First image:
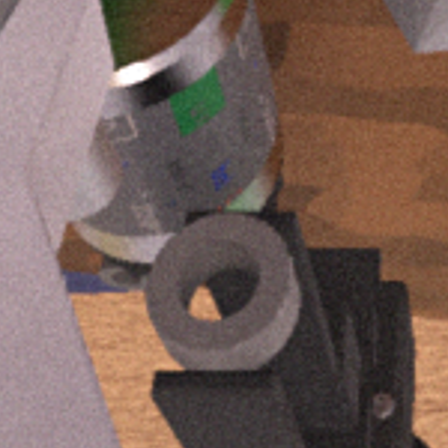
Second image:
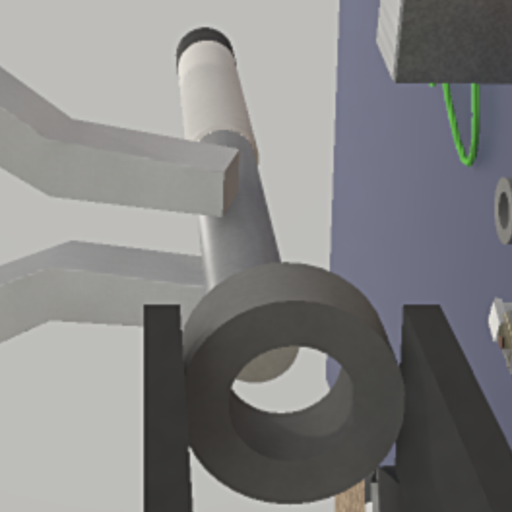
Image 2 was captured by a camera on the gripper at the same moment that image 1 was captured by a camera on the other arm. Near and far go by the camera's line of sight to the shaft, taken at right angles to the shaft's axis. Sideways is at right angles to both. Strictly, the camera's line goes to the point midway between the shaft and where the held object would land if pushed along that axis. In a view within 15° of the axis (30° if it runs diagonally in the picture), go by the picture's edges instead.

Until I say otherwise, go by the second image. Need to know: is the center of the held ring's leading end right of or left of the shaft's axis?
right

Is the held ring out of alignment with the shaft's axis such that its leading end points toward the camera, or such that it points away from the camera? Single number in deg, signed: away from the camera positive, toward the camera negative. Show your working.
If it were straight, the held ring would be seen about 28° from end-on
It's seen about 28° from end-on
Its tail end leans 28 - 28 = 0°
Final answer: 0

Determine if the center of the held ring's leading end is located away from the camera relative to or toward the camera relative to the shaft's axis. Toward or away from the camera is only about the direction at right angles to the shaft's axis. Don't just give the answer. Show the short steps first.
The second image: leading end at (282, 359), shaft at (255, 342)
The first image: leading end at (218, 279), shaft at (79, 180)
Let g be the gap along the axis, d the offset away from the second image's camera, and s the offset to the right in the second image
s ≈ 2.4 mm
In the second image it looks 1.9 mm out along the axis: 0.45 g + 0.89 d - 0.01 s = 1.9
In the first image it looks 21.0 mm out along the axis: 0.58 g - 0.61 d - 0.54 s = 21.0
Solving: g = 26.6 mm, d = -11.3 mm
Final answer: toward
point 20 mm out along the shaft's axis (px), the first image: (121, 257)
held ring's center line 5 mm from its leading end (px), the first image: (225, 295)
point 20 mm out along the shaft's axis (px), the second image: (271, 433)
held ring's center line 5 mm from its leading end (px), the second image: (288, 384)
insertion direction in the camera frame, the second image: [0.00, -0.25, 0.97]
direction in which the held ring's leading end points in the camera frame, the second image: [0.00, -0.25, 0.97]
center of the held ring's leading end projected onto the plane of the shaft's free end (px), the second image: (258, 248)
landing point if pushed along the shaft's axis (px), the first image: (176, 179)
